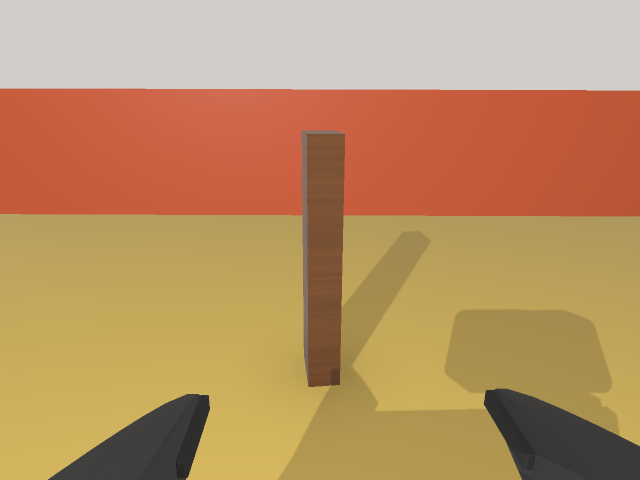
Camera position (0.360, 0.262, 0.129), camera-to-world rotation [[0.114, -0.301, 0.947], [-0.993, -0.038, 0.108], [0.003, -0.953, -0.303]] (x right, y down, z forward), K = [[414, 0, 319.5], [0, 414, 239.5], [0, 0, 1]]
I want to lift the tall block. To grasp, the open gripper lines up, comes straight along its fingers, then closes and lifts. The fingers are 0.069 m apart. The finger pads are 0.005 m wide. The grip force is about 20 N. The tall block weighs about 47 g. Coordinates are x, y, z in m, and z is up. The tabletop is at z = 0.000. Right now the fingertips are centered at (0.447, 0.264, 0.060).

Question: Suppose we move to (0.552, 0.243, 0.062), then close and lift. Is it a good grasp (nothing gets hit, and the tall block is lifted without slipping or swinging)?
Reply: No

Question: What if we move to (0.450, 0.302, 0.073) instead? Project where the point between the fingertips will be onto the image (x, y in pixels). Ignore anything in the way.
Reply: (201, 338)

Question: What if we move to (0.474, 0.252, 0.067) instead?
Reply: (393, 323)
